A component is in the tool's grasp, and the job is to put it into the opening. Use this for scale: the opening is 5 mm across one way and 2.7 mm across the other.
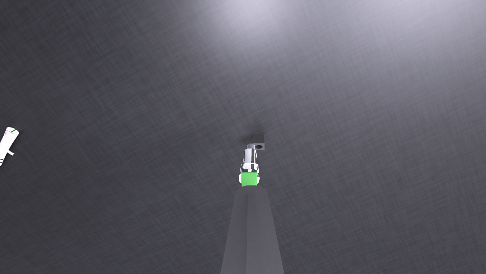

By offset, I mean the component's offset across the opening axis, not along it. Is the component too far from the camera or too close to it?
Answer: Too close to the camera, by 9.9 mm.

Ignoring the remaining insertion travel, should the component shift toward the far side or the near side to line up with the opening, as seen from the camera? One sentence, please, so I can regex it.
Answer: It should shift toward the far side.

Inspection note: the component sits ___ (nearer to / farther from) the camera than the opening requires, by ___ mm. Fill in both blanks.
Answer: Nearer to, 9.9 mm

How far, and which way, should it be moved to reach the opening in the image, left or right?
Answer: 5.0 mm right

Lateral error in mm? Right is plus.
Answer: -5.0 mm
